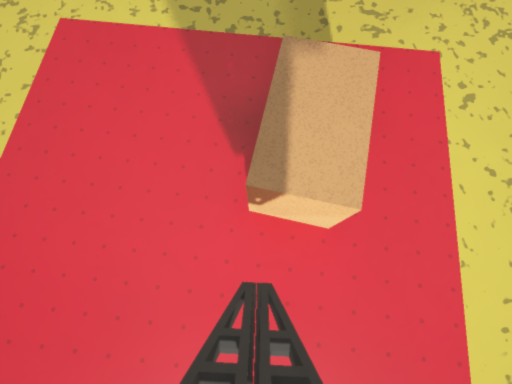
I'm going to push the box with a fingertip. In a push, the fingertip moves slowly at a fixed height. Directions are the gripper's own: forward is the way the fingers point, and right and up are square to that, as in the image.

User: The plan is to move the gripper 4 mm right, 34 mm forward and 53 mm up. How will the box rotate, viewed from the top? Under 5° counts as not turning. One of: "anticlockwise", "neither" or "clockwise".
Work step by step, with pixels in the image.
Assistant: The push goes from (256, 286) to (270, 152).
In the image, it goes mostly up.
The center of mass is at (307, 139). Projected to the push's height, it's at (313, 124).
The push's line passes left of the center of mass.
Pushing up, left of the center of mass, turns it clockwise.
Answer: clockwise
